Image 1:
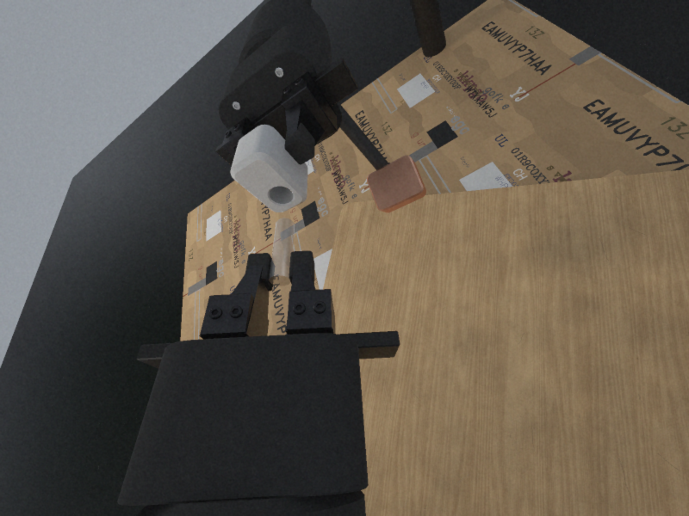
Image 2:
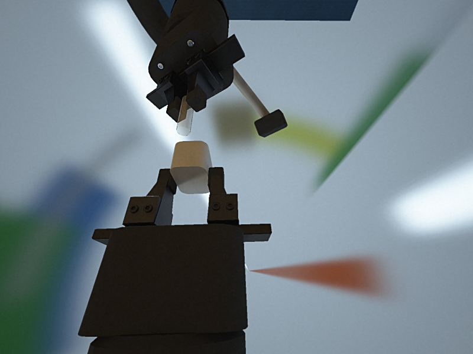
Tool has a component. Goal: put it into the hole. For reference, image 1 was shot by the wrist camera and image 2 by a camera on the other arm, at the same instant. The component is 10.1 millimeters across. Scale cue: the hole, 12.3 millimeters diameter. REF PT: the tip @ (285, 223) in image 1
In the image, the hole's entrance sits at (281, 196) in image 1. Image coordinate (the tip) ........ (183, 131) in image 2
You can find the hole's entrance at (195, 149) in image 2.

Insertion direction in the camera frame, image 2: [0.03, 0.84, -0.55]
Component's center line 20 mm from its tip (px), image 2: (186, 113)
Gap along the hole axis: 7 mm
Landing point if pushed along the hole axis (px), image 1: (286, 214)
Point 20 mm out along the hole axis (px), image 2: (197, 130)
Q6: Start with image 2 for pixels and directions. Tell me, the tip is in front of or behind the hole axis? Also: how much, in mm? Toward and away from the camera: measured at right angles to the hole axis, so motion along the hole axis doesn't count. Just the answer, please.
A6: 9 mm in front
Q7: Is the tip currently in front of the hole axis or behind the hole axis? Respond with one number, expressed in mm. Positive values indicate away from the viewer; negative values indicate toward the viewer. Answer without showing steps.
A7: -9
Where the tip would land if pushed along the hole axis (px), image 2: (182, 138)
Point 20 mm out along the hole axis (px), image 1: (277, 225)
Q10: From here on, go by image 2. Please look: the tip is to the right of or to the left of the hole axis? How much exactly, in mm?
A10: 10 mm left
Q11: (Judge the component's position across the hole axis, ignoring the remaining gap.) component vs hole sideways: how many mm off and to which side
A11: 10 mm, left
